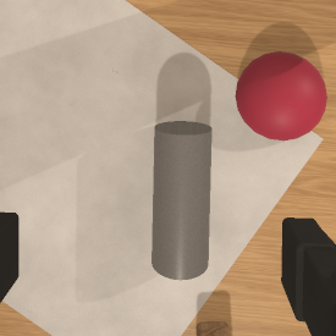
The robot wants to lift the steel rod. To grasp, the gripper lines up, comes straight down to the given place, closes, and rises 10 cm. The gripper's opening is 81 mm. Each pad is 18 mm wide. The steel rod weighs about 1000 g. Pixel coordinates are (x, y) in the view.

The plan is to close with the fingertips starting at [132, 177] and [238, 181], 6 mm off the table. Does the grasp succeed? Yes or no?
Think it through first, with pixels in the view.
Way in: clear.
The fingers overlap it by 35 mm from their tips.
Width at the pads: 41 mm
Once gripped, the pads press on it head-on.
Weight: about 1000 g
Center of mass: [181, 194], 6 mm horizontally from the middle of where it's gripped
The pads can hold that.
Answer: Yes
